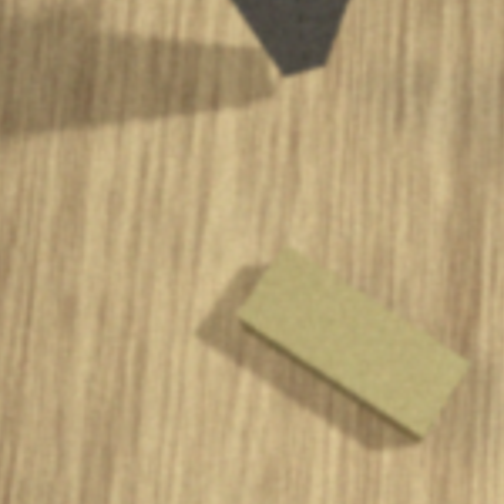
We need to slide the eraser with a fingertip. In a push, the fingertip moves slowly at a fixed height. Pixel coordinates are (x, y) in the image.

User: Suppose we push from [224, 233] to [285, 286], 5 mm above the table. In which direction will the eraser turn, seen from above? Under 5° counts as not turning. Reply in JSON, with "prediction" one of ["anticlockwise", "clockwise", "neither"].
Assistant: {"prediction": "neither"}
